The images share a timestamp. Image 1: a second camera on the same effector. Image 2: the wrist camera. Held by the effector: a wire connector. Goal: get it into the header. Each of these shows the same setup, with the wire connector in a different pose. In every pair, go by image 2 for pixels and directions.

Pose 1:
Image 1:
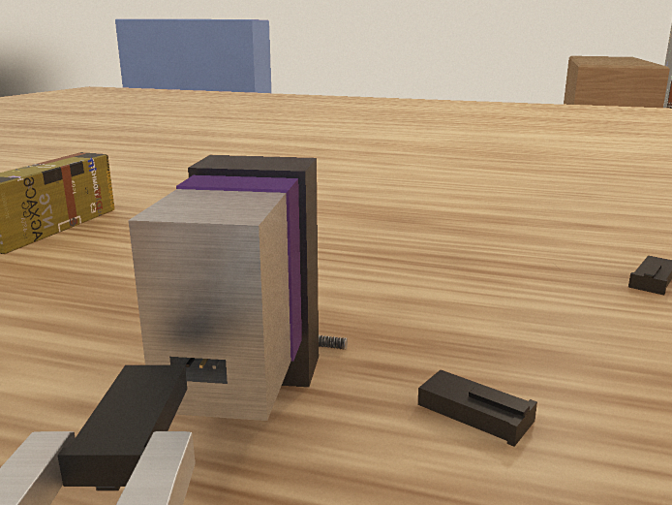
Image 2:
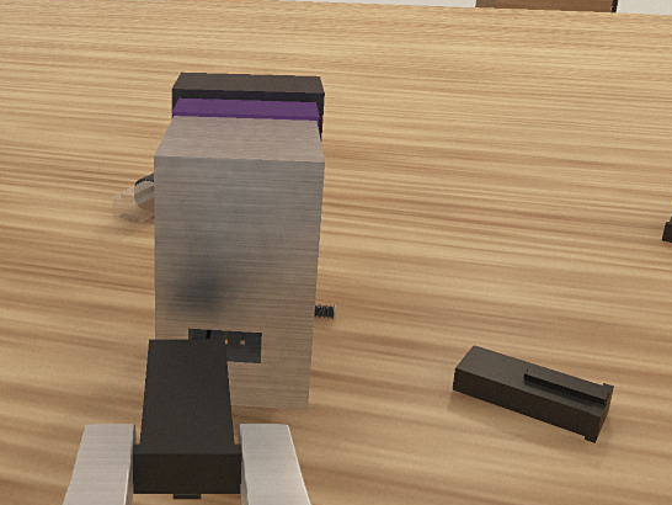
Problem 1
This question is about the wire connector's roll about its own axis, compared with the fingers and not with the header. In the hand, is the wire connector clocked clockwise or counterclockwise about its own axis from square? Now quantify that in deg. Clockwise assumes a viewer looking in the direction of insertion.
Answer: 0°
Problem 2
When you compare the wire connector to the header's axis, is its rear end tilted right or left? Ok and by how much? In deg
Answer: 6° right
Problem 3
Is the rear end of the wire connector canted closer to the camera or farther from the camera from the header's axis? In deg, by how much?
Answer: 1° closer
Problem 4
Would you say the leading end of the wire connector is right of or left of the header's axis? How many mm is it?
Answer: 5.9 mm left
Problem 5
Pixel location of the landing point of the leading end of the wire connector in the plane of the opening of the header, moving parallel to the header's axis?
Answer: (192, 328)
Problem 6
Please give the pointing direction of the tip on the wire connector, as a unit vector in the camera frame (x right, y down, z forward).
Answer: [0.00, -0.33, 0.94]

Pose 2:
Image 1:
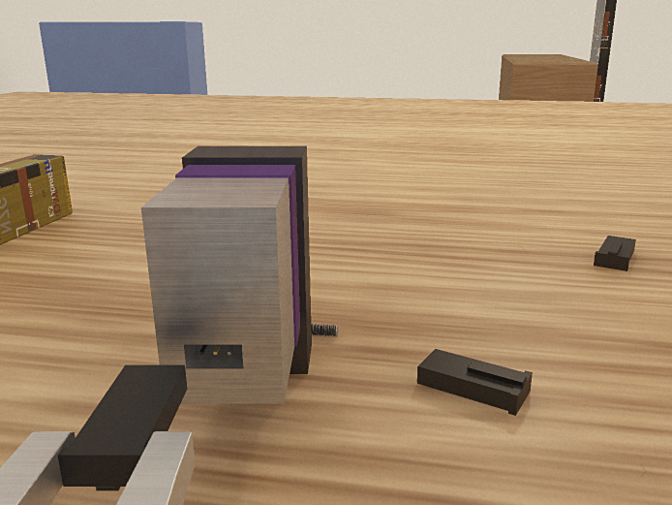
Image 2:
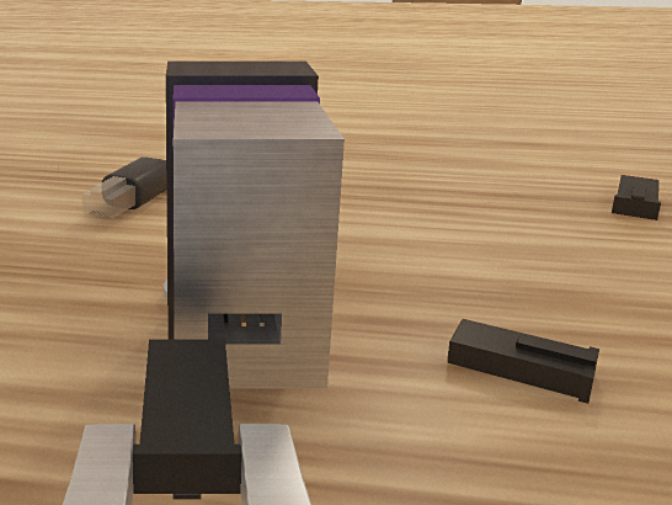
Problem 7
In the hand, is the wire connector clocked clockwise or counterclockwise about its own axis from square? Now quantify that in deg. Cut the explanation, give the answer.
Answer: 0°
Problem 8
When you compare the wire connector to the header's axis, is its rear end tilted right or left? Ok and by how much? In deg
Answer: 0°
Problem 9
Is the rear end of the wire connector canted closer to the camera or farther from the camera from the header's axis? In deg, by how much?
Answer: 0°
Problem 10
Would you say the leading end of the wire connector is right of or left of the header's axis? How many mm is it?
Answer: 9.7 mm left
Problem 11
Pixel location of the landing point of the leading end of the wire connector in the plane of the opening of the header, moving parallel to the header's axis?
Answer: (187, 328)
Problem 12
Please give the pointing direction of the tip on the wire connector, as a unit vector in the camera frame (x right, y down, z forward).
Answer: [0.00, -0.33, 0.94]

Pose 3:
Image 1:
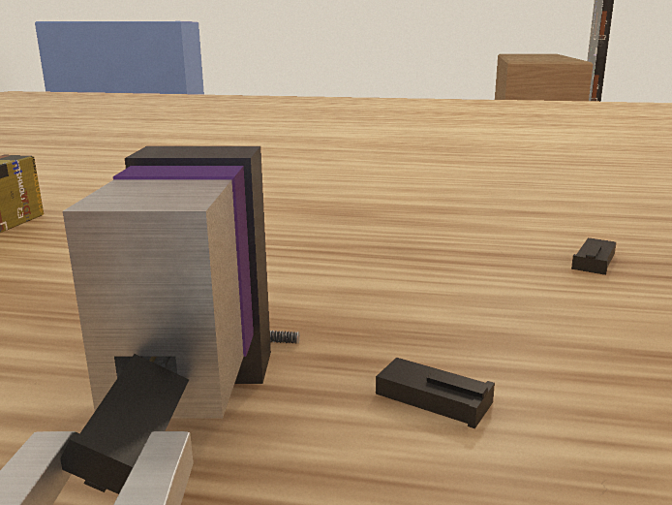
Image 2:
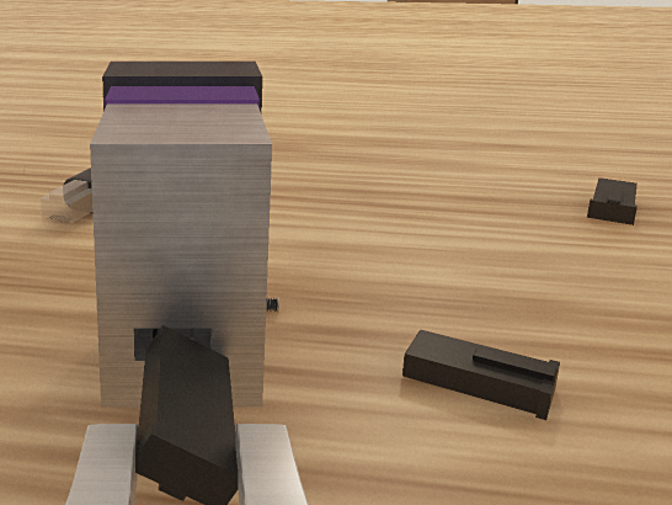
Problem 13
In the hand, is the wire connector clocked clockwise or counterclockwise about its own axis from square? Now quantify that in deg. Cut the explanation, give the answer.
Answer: 30° clockwise
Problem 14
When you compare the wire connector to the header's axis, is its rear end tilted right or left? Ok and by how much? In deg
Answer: 0°
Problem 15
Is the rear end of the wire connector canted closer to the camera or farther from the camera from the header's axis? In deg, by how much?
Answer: 0°
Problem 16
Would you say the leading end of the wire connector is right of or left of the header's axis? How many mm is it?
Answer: 2.3 mm right
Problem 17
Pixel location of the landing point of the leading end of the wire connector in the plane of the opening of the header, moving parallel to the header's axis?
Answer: (187, 351)
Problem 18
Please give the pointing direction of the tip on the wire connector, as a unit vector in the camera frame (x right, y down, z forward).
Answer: [0.00, -0.33, 0.94]
